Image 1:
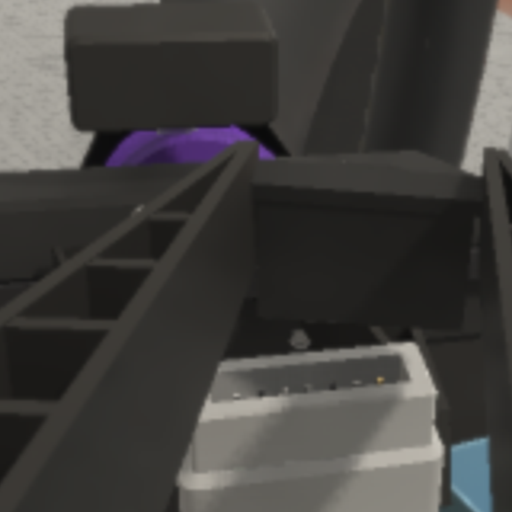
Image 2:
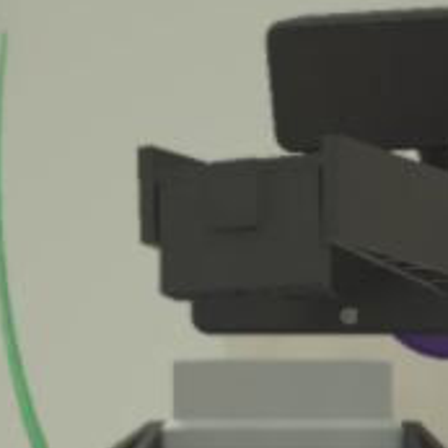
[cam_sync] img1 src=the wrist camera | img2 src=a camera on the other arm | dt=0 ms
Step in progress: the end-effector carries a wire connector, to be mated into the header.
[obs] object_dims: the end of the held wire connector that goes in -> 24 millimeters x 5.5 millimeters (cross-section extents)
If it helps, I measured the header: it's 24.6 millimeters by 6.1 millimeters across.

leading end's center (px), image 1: (361, 313)
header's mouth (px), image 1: (309, 377)
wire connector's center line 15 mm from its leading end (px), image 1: (368, 203)
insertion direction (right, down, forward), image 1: [-0.07, 0.88, 0.47]
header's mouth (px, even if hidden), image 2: (284, 362)
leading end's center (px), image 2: (244, 293)
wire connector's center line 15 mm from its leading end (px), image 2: (244, 189)
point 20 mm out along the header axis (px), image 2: (284, 220)
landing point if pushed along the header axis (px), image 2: (244, 364)
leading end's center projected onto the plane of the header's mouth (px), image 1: (359, 381)
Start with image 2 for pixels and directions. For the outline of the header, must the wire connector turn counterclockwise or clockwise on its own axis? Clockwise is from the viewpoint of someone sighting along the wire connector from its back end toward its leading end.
counterclockwise
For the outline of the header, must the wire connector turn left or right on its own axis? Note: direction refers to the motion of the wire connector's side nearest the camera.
right
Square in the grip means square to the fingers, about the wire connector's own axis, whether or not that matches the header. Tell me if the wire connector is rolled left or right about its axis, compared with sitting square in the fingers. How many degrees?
0 degrees
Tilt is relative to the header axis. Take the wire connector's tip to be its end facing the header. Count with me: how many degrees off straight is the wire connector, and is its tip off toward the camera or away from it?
2 degrees, toward the camera.
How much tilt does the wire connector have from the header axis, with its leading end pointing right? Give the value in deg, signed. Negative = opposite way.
0
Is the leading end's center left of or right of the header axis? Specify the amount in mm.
left, 6 mm
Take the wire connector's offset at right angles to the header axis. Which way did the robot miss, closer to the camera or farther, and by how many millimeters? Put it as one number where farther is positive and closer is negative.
+2 mm
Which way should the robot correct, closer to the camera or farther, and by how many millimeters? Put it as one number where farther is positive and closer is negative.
-2 mm
